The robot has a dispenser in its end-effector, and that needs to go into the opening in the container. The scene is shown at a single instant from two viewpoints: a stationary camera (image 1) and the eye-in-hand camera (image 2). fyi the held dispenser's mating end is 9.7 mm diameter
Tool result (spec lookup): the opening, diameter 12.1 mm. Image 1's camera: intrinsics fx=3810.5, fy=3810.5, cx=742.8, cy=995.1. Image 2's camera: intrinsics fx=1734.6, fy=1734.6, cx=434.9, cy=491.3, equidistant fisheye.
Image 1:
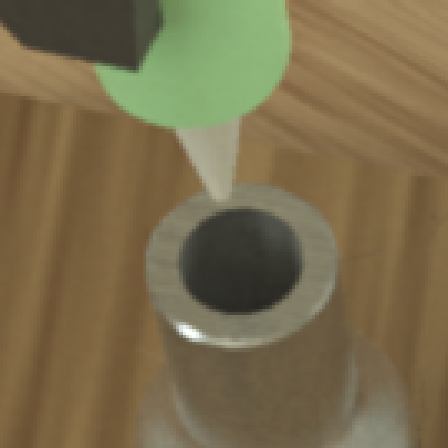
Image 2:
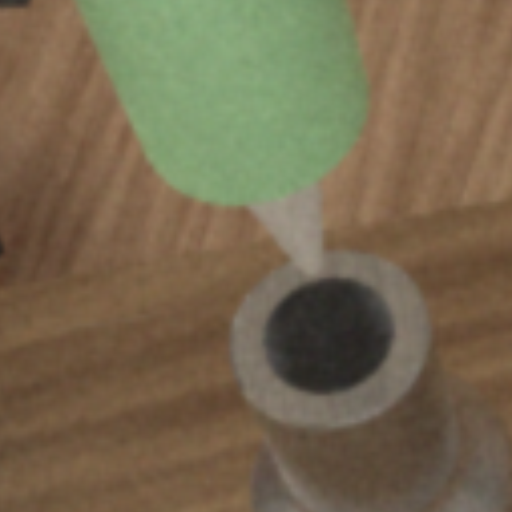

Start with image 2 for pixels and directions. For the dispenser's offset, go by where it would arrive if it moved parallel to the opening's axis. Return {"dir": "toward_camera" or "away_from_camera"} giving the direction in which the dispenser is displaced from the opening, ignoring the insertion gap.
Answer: {"dir": "away_from_camera"}
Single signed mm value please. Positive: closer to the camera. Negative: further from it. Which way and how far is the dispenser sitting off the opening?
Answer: -0.7
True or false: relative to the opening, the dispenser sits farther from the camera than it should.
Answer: True
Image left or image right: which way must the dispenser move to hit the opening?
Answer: Image left
